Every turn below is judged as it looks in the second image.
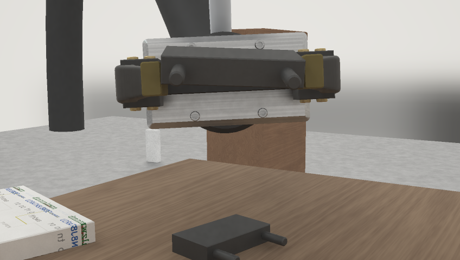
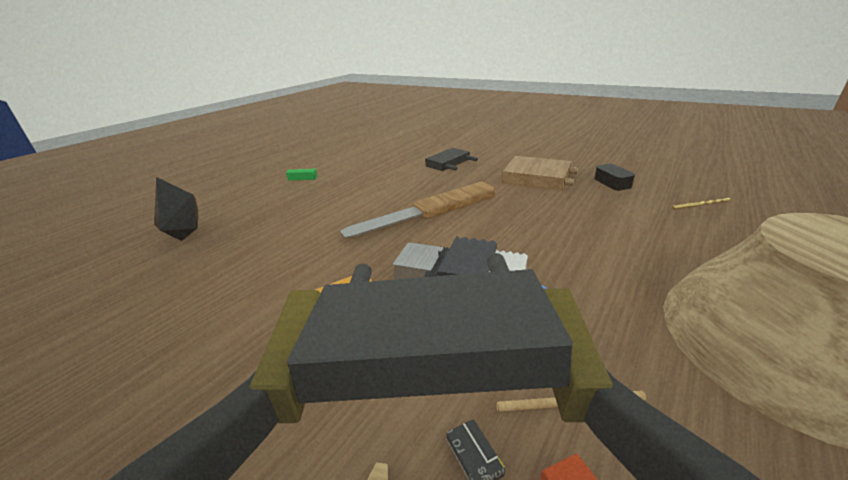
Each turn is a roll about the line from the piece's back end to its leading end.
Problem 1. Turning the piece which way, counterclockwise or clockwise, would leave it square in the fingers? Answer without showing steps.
clockwise
